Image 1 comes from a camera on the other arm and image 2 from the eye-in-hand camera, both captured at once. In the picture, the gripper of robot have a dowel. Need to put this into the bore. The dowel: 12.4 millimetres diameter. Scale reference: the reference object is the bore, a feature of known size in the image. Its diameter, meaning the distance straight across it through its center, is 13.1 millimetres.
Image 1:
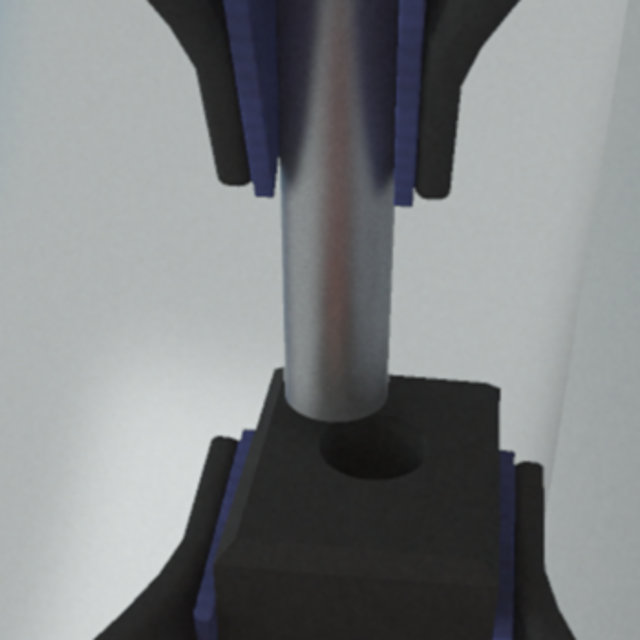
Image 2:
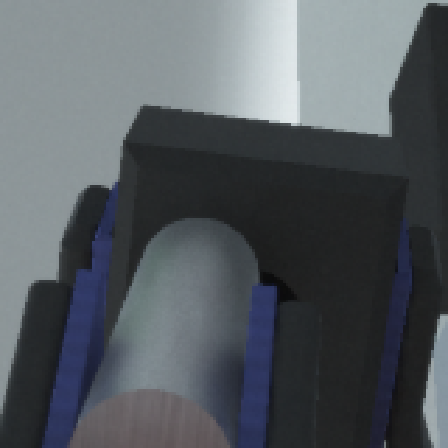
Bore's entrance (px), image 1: (374, 446)
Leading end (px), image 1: (336, 391)
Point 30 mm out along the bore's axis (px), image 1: (383, 215)
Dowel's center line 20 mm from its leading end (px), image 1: (337, 243)
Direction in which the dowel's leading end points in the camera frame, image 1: [-0.07, 0.81, 0.58]
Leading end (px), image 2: (199, 275)
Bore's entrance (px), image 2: (243, 326)
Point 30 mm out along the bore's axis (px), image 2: (231, 426)
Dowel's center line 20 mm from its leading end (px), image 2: (184, 334)
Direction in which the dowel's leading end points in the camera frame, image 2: [0.02, -0.26, 0.97]
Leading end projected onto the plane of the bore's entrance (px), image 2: (201, 267)
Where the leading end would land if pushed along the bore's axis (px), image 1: (336, 414)
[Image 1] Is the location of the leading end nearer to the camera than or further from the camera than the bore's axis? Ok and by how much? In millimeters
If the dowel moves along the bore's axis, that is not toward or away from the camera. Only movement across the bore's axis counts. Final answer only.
6 mm further
